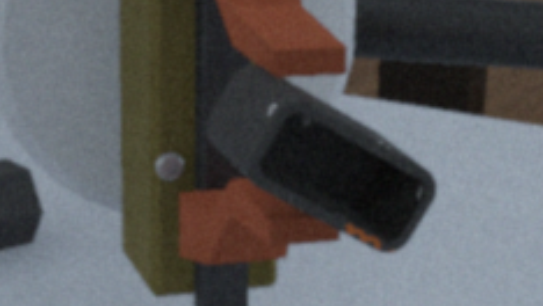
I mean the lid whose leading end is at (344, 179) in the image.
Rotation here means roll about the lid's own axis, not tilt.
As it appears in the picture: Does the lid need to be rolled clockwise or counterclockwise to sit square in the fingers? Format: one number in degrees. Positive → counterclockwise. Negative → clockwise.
31
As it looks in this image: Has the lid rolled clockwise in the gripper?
Yes
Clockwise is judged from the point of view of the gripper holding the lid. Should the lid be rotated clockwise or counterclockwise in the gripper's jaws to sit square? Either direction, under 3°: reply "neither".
Clockwise
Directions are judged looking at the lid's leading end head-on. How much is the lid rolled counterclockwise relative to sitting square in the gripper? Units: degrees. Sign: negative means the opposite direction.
-31
